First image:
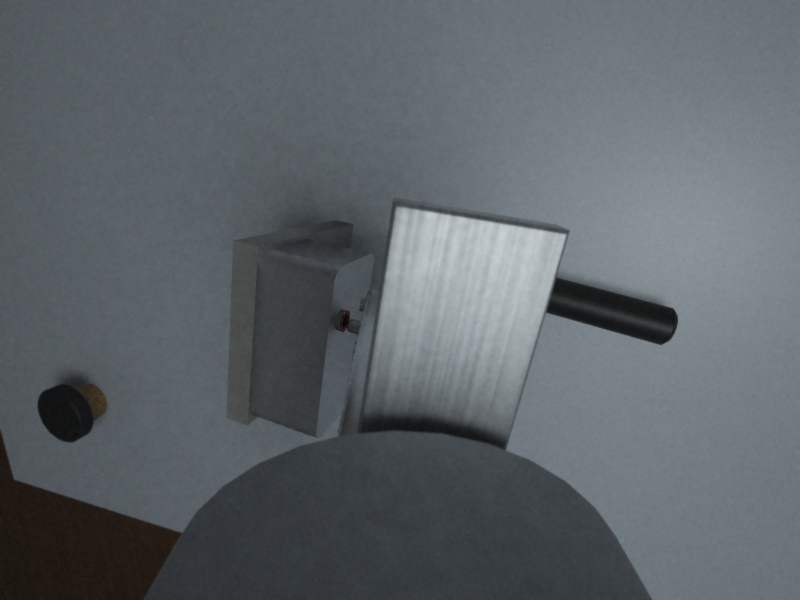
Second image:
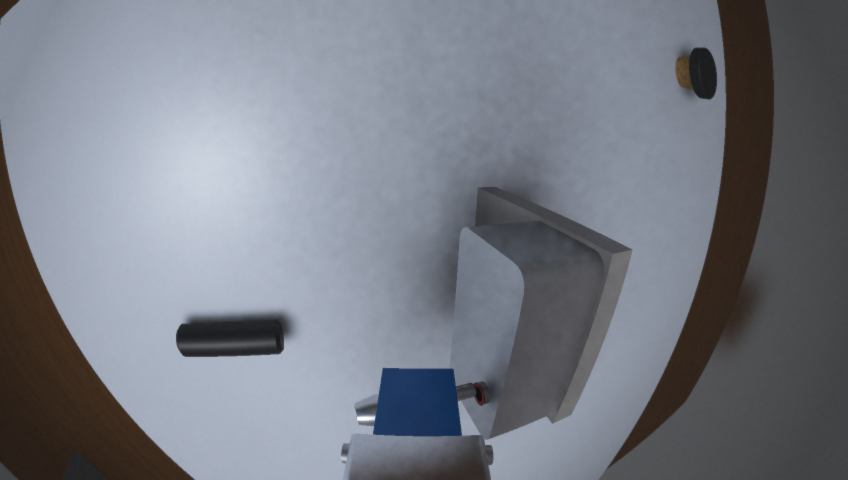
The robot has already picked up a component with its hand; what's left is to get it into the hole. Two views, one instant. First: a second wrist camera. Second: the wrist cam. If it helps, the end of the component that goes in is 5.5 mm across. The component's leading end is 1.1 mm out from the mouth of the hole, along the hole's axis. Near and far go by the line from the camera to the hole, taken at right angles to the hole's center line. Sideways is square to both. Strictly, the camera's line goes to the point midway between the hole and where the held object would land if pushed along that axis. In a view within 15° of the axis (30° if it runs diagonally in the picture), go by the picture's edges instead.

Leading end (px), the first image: (348, 324)
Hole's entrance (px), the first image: (345, 321)
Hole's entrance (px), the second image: (478, 394)
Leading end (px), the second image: (474, 389)
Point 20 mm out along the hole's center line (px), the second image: (425, 408)
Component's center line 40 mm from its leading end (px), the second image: (363, 412)
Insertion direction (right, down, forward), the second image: [0.95, -0.10, 0.30]
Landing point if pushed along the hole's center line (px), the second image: (477, 388)
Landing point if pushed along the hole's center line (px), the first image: (346, 324)
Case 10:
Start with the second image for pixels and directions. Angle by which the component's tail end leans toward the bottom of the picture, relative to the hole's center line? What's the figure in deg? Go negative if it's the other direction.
-1
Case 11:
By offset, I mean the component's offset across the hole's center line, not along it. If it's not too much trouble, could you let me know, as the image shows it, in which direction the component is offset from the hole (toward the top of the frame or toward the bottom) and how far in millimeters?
Toward the top of the frame, 2.3 mm
